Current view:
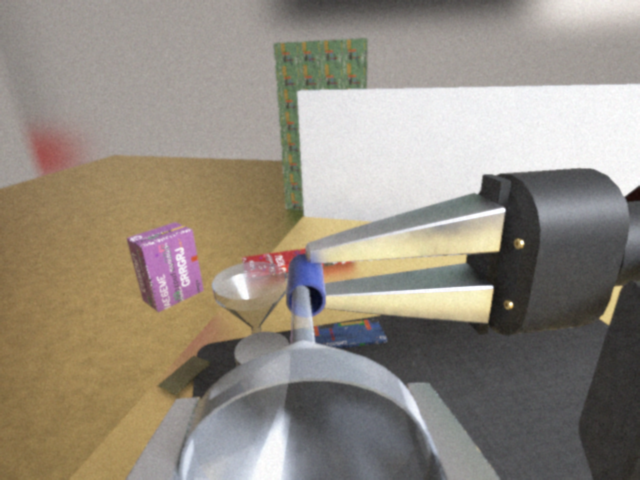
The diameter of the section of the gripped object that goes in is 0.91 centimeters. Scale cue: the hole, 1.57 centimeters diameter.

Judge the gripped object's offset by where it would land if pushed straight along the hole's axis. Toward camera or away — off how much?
4.4 mm toward the camera.

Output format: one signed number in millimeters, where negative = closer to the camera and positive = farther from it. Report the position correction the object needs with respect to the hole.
4.4

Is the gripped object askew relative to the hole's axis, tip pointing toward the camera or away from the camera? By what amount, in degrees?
toward, 0.8 deg

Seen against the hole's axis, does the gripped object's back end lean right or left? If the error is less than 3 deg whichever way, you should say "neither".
neither
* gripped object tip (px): (300, 292)
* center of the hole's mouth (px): (305, 300)
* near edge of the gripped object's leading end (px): (300, 285)
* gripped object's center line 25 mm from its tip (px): (301, 325)
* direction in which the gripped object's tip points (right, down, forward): [-0.07, -0.39, 0.92]
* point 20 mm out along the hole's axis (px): (306, 326)
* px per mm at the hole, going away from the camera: 1.9
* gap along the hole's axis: 0.2 mm
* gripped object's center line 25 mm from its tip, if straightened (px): (300, 324)
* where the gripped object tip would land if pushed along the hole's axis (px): (300, 292)
